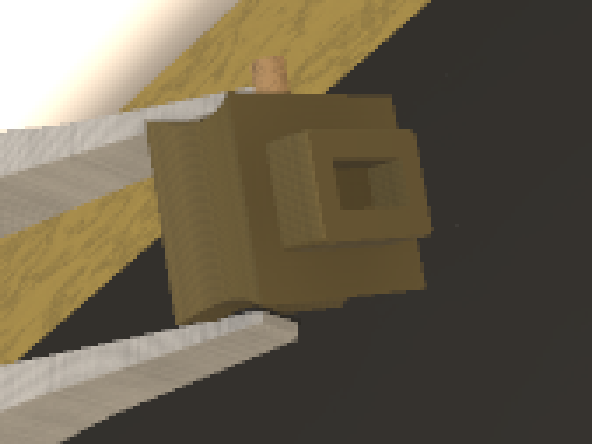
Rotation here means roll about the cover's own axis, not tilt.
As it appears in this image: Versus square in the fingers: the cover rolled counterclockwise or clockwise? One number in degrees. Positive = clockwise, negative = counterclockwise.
-18

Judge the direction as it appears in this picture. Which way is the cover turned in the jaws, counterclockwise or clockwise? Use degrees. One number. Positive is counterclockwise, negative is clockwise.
18

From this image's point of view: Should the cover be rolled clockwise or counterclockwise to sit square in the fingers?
clockwise

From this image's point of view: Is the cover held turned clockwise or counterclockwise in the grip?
counterclockwise
